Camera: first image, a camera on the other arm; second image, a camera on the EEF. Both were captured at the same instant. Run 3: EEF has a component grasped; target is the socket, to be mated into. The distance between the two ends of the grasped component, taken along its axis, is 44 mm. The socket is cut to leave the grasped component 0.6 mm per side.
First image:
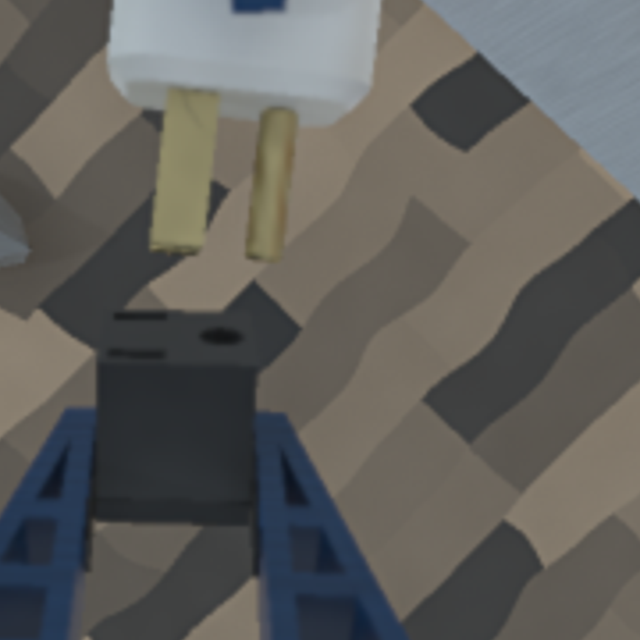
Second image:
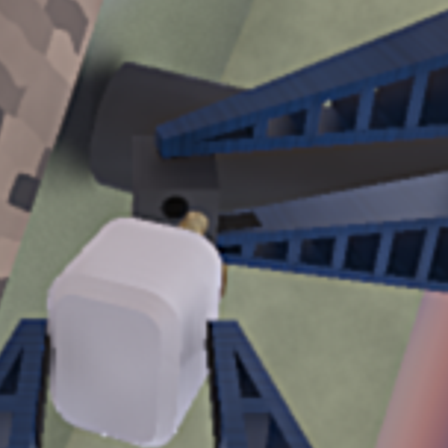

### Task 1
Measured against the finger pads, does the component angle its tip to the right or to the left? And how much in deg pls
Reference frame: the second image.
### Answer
right, 22 degrees
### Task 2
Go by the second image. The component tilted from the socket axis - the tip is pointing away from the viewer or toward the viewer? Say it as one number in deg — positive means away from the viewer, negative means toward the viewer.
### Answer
8
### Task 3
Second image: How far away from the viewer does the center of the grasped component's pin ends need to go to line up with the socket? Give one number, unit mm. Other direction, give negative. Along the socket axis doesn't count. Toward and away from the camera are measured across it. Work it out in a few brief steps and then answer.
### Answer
The second image: tip at [195, 247], socket at [174, 231]
The first image: tip at [216, 255], socket at [177, 335]
Let g be the gap along the axis, d the offset away from the second image's camera, and s the offset to the right in the second image
s ≈ 4.0 mm
In the second image it looks 3.5 mm out along the axis: 0.56 g + 0.83 d - 0.02 s = 3.5
In the first image it looks 10.1 mm out along the axis: 0.92 g - 0.04 d - 0.39 s = 10.1
Solving: g = 12.5 mm, d = -4.1 mm
Answer: 4.1
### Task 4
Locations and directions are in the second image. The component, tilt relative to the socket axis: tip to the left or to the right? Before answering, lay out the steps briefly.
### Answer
Tip at [195, 247]
30 mm back along its center line: [138, 326]
If it were straight, that would be at [204, 347]
The difference has a component of 63.8 px to the left
At about 5.79 px/mm, that's 63.8 / 5.79 = 11.0 mm
Its rear end leans asin(11.0 / 30) = 22° that way, so its tip points to the right
Answer: right
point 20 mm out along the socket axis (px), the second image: [177, 289]
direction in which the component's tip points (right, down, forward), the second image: [0.38, -0.49, 0.78]
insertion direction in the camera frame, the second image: [0.00, -0.61, 0.79]
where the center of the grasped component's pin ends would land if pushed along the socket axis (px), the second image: [192, 213]
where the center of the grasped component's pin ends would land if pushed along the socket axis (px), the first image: [212, 347]
